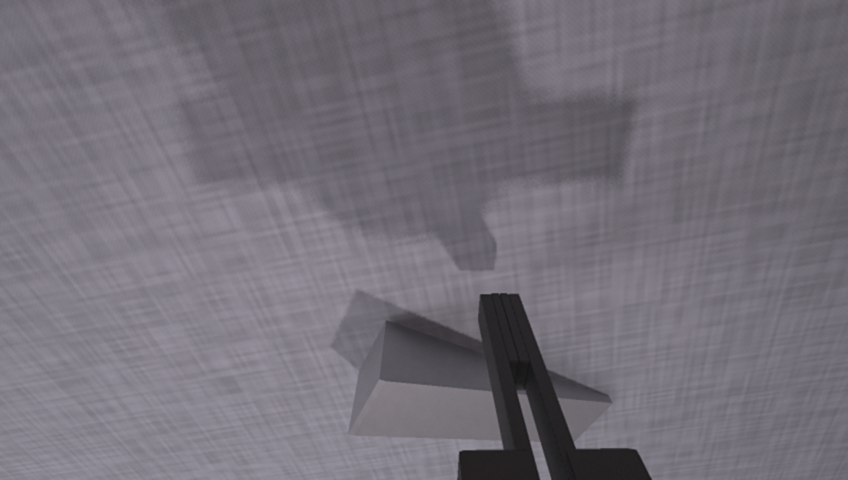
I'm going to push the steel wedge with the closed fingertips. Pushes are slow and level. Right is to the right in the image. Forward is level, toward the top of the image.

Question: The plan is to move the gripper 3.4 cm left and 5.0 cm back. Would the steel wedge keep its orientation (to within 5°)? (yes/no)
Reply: no
